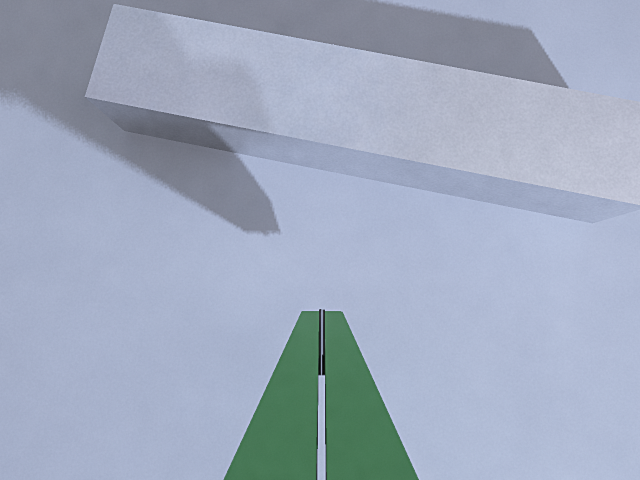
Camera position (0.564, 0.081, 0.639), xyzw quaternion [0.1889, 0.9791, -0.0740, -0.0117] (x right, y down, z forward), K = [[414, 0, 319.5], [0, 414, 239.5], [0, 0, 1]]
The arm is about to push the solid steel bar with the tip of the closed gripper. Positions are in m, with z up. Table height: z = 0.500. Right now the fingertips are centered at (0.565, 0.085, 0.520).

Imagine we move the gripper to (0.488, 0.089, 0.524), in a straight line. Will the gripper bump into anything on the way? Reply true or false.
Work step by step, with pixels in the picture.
Path of the gripper's tip: (322, 318) to (581, 227)
Height above the table: 0.020 m to 0.024 m
Nothing is in the way.
Answer: false

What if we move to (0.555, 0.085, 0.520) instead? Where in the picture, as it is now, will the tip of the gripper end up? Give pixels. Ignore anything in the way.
(356, 304)

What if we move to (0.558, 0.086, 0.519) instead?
(347, 309)

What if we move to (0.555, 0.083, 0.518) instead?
(350, 295)
